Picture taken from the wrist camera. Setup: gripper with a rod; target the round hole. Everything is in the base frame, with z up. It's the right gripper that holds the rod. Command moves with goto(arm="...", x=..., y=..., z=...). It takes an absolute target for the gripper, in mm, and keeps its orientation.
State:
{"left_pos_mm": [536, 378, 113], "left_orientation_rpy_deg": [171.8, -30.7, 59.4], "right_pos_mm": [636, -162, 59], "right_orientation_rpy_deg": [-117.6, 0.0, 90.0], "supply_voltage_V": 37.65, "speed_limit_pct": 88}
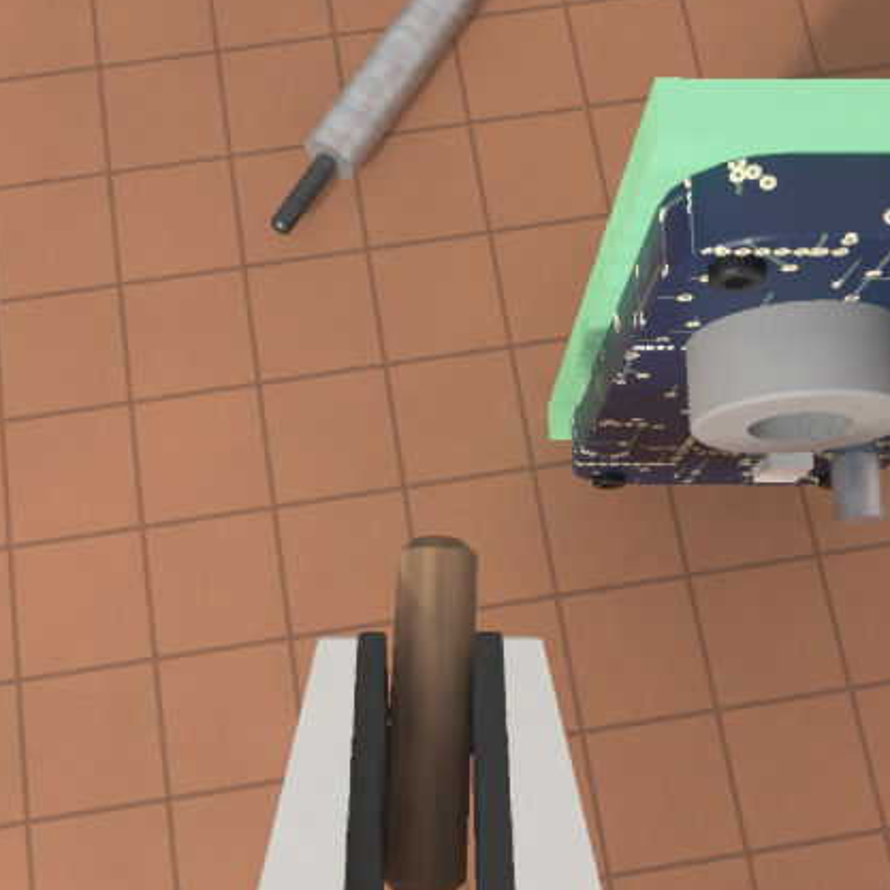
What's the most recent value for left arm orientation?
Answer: [171.8, -30.7, 59.4]
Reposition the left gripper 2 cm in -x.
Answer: goto(arm="left", x=516, y=378, z=113)
